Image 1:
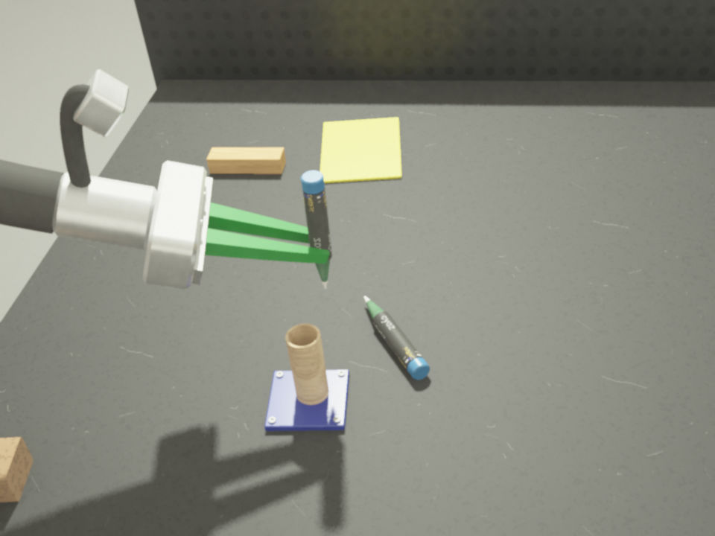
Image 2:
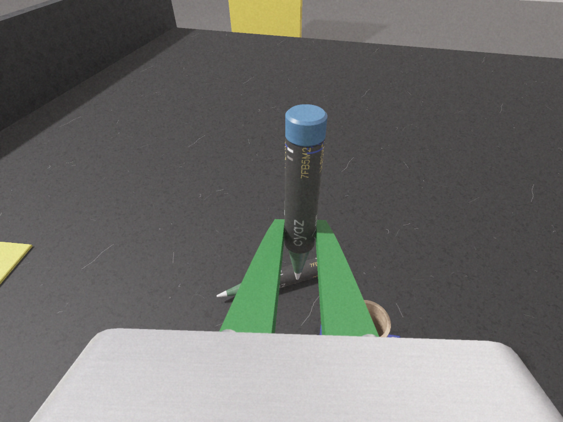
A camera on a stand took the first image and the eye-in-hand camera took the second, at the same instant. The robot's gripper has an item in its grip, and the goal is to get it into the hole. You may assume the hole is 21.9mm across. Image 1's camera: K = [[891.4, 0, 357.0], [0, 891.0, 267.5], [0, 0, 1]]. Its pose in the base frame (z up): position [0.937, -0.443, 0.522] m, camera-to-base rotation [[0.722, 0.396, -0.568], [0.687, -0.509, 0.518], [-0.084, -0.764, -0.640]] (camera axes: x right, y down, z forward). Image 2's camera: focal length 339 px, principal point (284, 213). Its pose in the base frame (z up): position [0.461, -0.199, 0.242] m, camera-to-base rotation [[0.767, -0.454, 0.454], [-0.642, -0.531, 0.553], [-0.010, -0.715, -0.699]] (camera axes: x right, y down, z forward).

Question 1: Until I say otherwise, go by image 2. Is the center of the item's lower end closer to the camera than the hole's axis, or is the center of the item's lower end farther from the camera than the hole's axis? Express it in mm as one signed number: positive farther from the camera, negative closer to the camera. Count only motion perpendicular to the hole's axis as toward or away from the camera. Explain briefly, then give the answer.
Image 2: leading end at (297, 278), hole at (367, 320)
Image 1: leading end at (325, 288), hole at (302, 335)
Let g be the gap along the axis, d the offset away from image 2's camera, and s the offset to the right in image 2
s ≈ -42.2 mm
In image 2 it looks 7.3 mm out along the axis: 0.51 g + 0.84 d + 0.18 s = 7.3
In image 1 it looks 32.7 mm out along the axis: 0.72 g - 0.2 d - 0.66 s = 32.7
Solving: g = 10.0 mm, d = 11.7 mm
Answer: 11.7
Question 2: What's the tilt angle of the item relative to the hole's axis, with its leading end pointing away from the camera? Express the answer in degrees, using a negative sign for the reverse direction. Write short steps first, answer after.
Leading end at (297, 278)
50 mm back along its center line: (300, 216)
If it were straight, that would be at (299, 218)
The difference has a component of 1.5 px farther from the camera
At about 1.5 px/mm, that's 1.5 / 1.5 = 1.0 mm
Its upper end leans asin(1.0 / 50) = 1° that way, so its leading end points closer to the camera
Answer: -1
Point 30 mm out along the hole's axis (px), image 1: (297, 305)
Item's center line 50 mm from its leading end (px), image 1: (319, 237)
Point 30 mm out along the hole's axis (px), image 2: (376, 290)
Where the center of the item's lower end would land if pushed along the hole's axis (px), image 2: (297, 288)
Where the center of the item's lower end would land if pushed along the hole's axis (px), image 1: (326, 297)
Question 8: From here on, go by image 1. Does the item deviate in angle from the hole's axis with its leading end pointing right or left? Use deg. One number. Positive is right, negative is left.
-1
